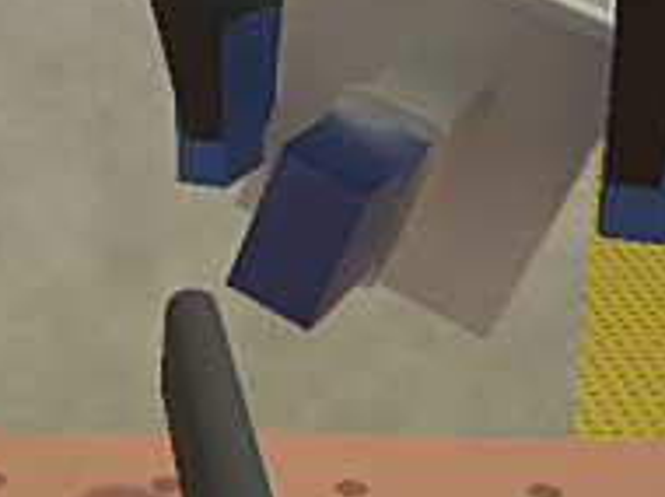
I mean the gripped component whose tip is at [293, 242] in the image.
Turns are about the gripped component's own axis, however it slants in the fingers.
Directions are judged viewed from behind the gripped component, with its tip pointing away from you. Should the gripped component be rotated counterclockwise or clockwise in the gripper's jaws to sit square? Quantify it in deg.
clockwise, 21.6°
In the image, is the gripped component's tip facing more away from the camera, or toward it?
toward
